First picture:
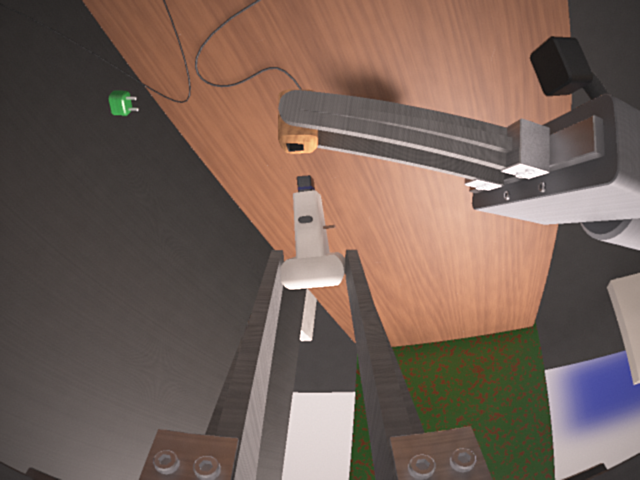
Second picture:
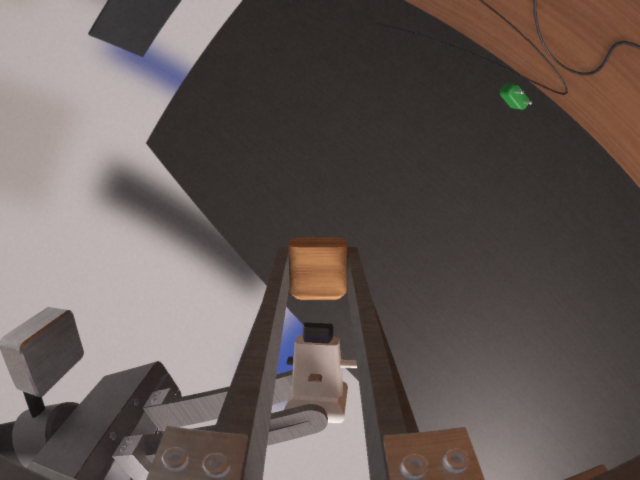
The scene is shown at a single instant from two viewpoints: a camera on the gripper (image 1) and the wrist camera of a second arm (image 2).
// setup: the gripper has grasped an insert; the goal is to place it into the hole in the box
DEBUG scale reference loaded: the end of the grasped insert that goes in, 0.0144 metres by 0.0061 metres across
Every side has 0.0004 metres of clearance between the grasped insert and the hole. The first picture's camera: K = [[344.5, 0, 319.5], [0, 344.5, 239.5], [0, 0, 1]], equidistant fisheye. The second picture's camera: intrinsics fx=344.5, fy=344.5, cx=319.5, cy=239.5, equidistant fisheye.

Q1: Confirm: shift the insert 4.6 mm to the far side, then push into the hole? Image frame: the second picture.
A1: Not yet. Swing the insert's rear end 6° to the far side, pivoting on its leading end. Twist it 8° clockwise, as seen from its rear end. Then make that move, and guide it straight in.
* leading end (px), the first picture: (305, 177)
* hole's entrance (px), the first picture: (295, 147)
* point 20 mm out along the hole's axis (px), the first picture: (295, 190)
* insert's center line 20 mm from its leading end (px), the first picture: (310, 221)
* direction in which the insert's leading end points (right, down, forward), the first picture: [-0.11, -0.99, -0.01]
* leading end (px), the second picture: (317, 325)
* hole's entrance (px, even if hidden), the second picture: (316, 292)
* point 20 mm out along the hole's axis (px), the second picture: (316, 331)
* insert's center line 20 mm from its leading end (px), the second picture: (317, 363)
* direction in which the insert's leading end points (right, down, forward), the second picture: [0.00, -0.99, -0.13]
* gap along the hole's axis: 14.3 mm
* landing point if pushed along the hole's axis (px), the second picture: (317, 296)
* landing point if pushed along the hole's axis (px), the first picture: (305, 147)
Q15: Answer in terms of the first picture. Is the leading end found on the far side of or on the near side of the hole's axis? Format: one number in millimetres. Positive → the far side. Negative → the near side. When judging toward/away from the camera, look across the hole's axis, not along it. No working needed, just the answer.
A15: 0.0
